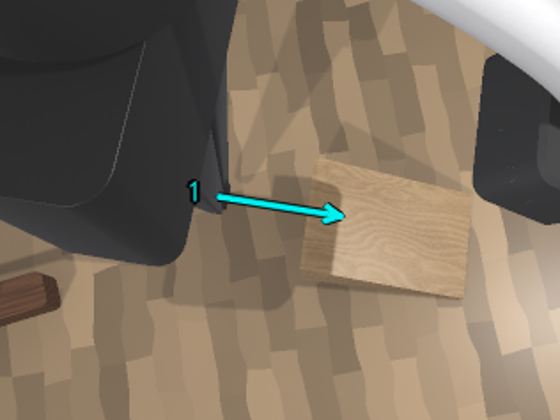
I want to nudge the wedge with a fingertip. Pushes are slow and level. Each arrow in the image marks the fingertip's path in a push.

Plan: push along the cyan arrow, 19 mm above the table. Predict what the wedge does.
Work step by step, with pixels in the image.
The push goes from (219, 196) to (340, 216).
In the image, it goes mostly right.
The center of mass is at (367, 229). Projected to the push's height, it's at (369, 224).
The push's line passes through the center of mass.
Pushing right, through the center of mass, slides it with almost no turn.
Answer: It slides along with almost no turn.
